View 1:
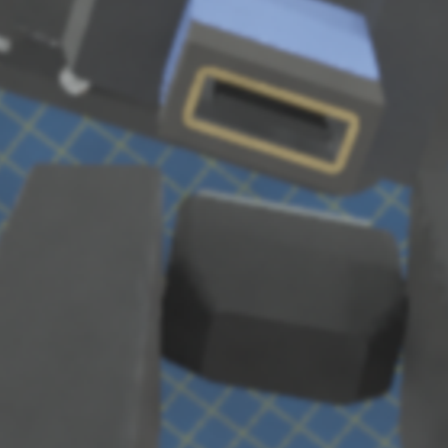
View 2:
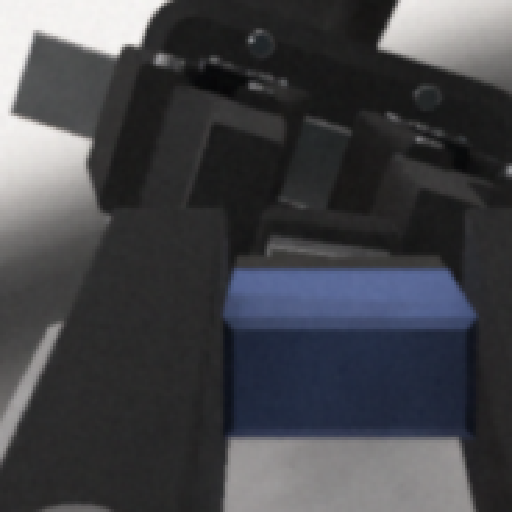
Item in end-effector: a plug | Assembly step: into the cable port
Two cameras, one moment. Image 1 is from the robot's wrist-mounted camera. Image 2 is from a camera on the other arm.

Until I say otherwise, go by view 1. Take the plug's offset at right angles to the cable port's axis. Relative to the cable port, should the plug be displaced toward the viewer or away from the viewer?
Toward the viewer

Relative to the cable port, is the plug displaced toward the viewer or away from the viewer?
Away from the viewer

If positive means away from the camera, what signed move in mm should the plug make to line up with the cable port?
-0.8 mm

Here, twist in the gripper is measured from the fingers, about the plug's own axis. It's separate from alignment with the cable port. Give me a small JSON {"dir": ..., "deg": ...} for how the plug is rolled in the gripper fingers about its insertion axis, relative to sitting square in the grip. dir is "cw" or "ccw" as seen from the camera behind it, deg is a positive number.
{"dir": "cw", "deg": 9.9}

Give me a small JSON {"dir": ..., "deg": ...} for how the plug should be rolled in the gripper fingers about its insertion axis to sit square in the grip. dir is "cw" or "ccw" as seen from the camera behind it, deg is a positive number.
{"dir": "ccw", "deg": 9.9}

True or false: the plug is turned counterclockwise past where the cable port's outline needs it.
True

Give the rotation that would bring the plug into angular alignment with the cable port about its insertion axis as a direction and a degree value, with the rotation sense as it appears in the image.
clockwise 7.9 deg

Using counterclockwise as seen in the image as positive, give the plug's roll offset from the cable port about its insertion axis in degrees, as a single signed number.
7.9
